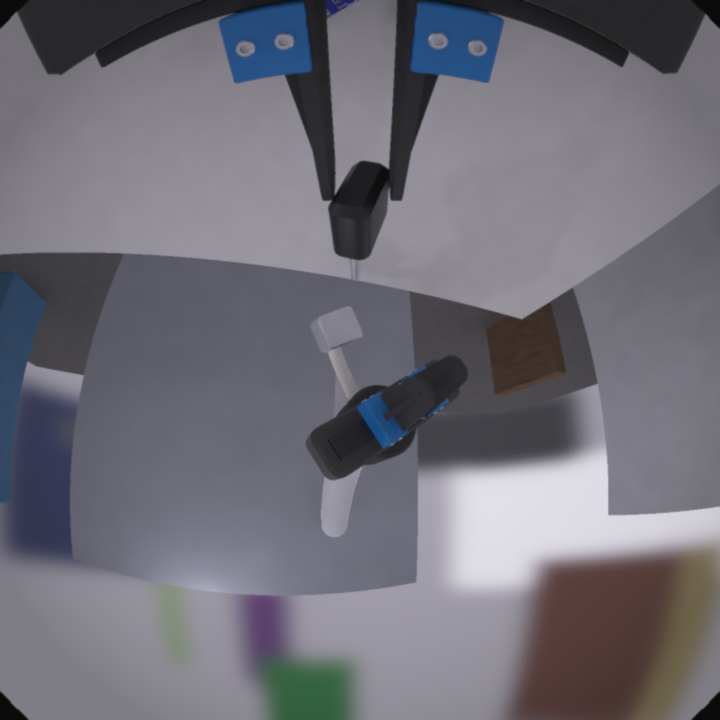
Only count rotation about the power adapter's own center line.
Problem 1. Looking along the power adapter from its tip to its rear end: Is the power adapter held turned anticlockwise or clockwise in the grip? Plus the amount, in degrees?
17° anticlockwise

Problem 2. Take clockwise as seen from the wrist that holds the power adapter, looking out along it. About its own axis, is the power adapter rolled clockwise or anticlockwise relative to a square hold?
Clockwise

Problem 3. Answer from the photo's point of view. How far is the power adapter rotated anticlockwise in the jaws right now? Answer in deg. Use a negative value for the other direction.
-17

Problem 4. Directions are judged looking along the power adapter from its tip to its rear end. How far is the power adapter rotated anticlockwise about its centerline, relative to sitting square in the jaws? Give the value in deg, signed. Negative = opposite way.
17
